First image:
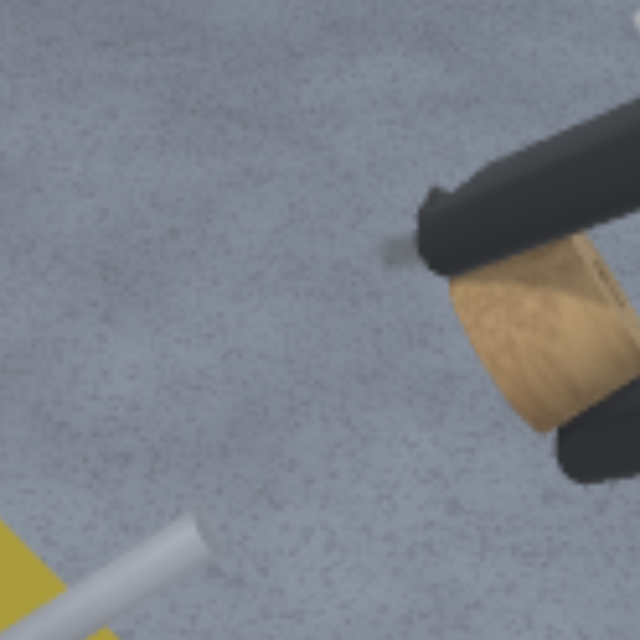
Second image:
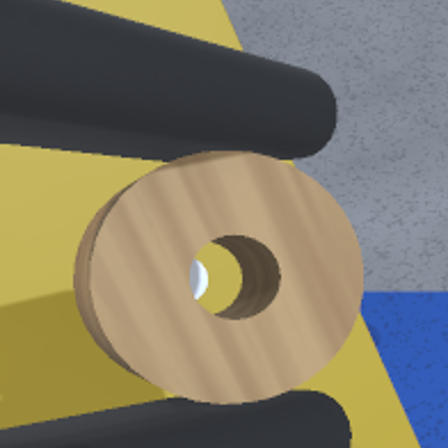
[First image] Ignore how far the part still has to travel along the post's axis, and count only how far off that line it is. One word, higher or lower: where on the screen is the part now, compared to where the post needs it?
lower
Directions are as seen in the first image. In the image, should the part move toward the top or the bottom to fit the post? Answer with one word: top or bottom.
top
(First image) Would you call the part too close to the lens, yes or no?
Yes
